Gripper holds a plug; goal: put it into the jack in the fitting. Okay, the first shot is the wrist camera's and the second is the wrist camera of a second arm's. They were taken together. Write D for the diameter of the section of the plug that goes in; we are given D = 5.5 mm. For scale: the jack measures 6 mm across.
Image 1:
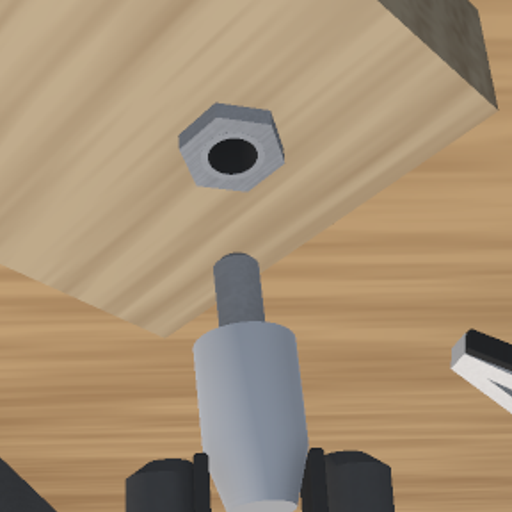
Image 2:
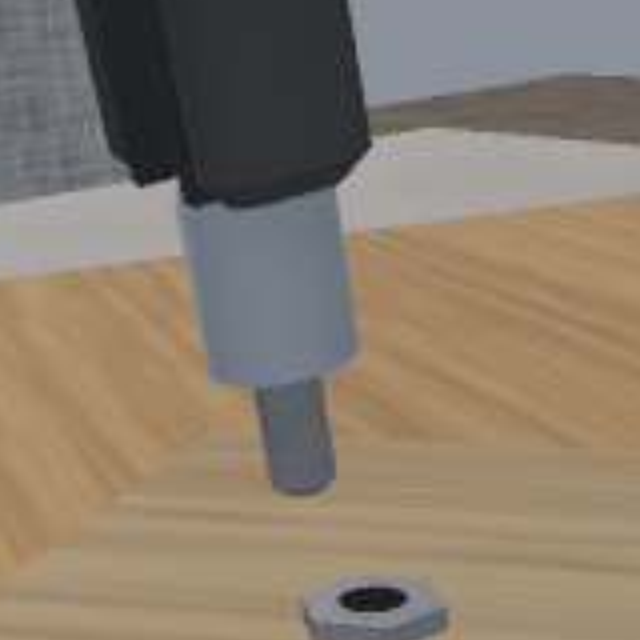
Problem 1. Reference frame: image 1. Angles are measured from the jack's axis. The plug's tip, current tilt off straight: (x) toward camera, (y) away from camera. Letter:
x
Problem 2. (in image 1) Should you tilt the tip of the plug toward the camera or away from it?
away
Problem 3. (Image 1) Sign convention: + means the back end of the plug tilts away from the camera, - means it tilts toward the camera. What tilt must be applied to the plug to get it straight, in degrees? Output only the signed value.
-7
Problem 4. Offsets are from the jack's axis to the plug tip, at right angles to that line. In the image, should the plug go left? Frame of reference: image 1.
No
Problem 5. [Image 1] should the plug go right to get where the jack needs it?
yes
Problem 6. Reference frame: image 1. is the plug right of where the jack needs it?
no
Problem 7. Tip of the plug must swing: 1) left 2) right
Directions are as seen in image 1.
2
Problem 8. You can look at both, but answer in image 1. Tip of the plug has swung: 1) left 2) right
1
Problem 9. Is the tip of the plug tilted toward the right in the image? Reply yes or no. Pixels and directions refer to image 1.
no
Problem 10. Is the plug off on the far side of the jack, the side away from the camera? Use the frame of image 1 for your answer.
Yes
